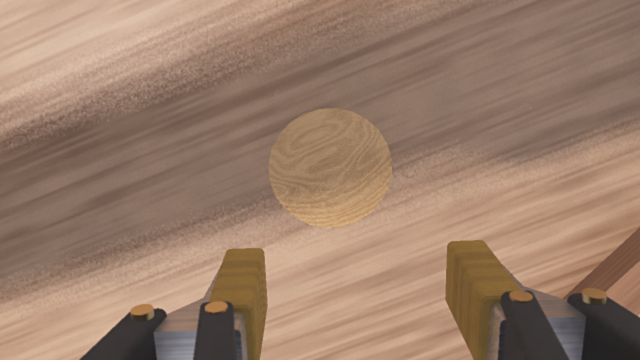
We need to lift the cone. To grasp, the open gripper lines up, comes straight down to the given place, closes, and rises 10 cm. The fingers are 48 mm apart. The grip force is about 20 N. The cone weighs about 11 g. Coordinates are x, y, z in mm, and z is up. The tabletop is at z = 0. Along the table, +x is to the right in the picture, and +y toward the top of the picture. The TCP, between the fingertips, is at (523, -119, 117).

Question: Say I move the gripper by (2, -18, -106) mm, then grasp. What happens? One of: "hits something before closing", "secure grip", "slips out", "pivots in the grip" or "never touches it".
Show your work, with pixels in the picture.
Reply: Open fingertips: (288, 210) and (393, 206)
Their height above the table: 11 mm
Way in: clear.
The fingers overlap it by 4 mm from their tips.
They meet a corner or a slope.
That's too steep for friction to hold.
Answer: slips out

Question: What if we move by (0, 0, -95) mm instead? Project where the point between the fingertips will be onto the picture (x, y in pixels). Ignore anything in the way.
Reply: (338, 177)

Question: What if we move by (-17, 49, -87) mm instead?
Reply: (297, 62)

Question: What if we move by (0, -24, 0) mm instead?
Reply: (354, 353)

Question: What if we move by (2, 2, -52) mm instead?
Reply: (351, 206)

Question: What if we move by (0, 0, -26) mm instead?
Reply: (349, 239)

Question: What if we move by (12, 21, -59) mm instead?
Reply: (378, 148)

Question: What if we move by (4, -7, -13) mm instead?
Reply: (365, 278)
